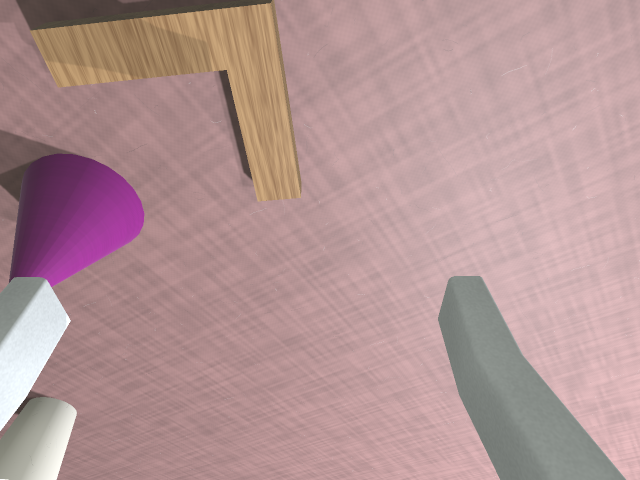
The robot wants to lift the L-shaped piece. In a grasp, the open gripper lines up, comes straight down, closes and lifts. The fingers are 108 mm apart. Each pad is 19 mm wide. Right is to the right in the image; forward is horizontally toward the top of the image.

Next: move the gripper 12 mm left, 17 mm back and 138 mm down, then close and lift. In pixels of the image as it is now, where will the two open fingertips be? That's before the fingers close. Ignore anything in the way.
[166, 136] and [359, 135]

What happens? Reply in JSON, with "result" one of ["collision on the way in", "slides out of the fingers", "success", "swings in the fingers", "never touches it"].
{"result": "success"}

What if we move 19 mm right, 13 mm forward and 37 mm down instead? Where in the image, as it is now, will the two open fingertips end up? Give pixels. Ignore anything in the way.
[154, 189] and [482, 188]

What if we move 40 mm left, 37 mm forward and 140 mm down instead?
[83, 30] and [308, 30]
